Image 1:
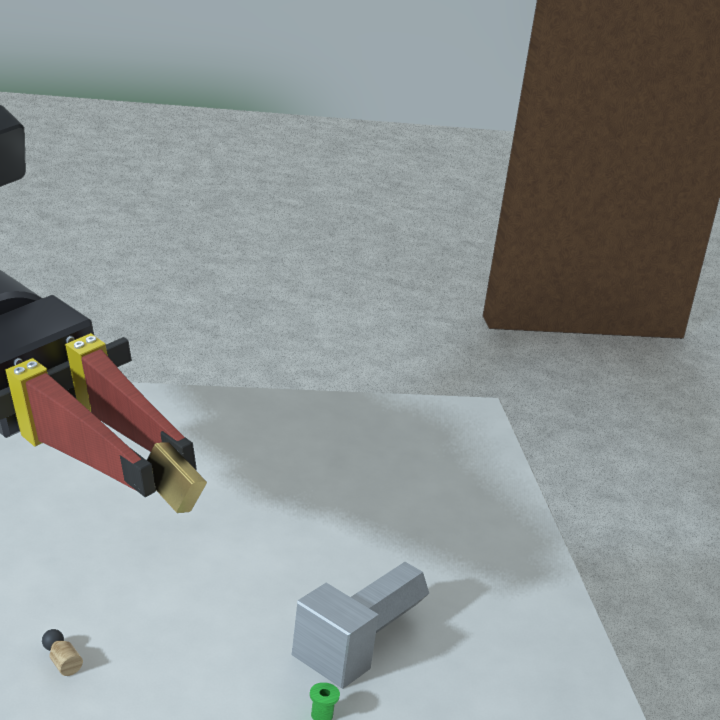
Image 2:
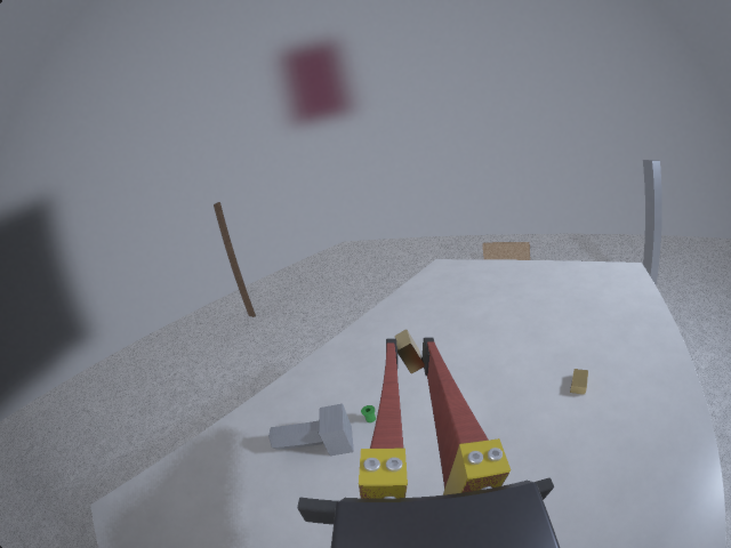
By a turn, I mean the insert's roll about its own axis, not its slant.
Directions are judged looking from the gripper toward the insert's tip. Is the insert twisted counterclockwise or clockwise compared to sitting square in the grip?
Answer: counterclockwise
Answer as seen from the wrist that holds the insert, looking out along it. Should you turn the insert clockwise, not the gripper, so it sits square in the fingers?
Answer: yes
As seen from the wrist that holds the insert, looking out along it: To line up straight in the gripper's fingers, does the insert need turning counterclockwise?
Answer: no
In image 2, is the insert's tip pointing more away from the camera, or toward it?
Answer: away
